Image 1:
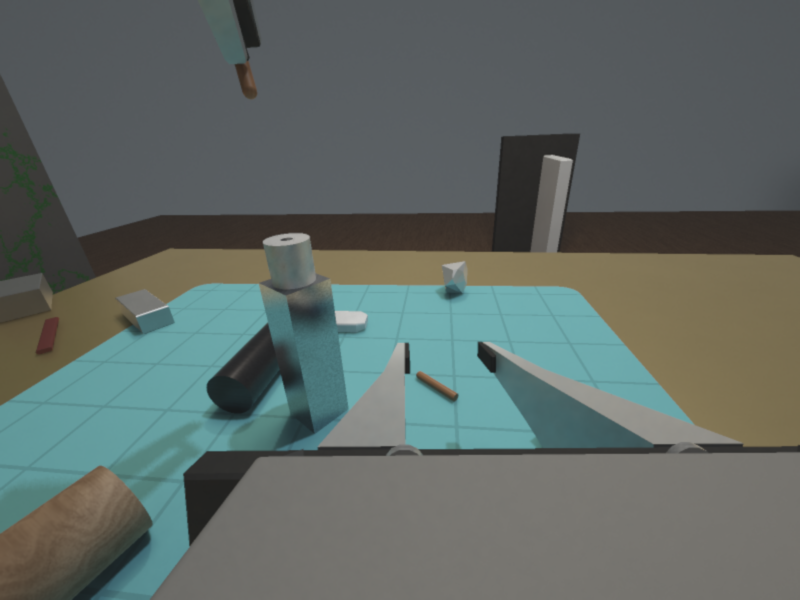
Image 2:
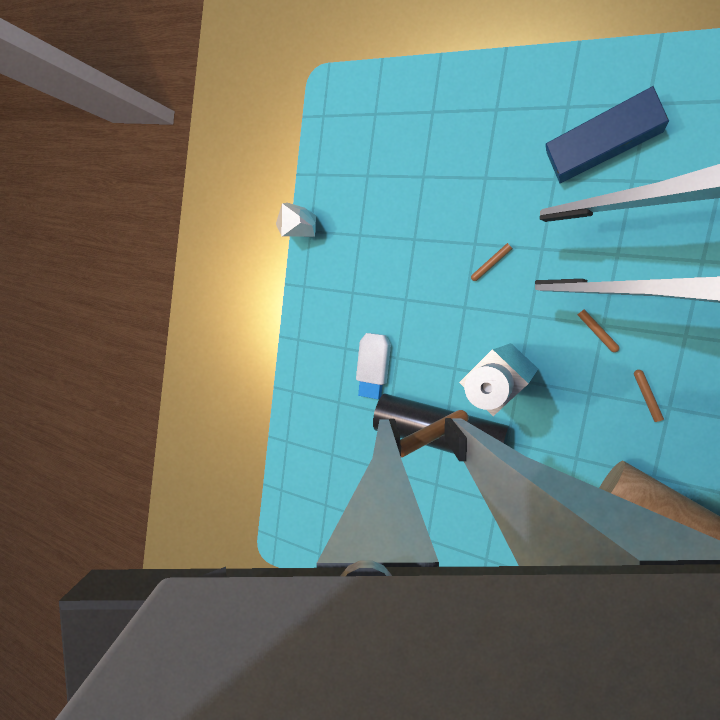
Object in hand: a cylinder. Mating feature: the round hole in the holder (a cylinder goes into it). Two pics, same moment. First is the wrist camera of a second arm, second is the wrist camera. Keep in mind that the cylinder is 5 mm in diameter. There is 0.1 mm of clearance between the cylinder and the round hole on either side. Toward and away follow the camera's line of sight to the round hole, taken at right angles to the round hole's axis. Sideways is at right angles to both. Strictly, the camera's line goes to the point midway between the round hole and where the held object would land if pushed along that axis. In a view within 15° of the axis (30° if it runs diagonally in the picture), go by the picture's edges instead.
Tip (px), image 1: [251, 97]
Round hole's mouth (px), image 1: [286, 239]
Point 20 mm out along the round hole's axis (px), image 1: [277, 189]
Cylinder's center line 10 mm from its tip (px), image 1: [244, 71]
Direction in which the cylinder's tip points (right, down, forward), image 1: [0.29, 0.95, -0.08]
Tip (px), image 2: [465, 414]
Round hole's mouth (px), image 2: [486, 388]
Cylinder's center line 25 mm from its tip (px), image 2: [410, 443]
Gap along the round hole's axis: 51 mm
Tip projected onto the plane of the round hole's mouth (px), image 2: [489, 393]
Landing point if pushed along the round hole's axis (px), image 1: [280, 240]

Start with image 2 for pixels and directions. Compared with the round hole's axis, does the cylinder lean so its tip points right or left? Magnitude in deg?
Right, 30°

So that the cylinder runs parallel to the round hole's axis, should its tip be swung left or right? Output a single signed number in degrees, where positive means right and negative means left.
-30

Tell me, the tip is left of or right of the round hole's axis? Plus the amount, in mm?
Right, 1 mm

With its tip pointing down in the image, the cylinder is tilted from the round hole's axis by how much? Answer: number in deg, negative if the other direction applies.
-14

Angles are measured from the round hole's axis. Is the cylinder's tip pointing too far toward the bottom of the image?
No

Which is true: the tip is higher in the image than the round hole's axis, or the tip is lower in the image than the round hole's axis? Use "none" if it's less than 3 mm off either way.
none

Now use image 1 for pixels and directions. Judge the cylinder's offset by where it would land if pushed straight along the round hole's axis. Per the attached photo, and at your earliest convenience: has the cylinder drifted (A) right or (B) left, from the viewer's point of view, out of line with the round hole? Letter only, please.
B

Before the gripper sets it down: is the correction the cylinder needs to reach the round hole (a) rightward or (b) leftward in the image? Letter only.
a
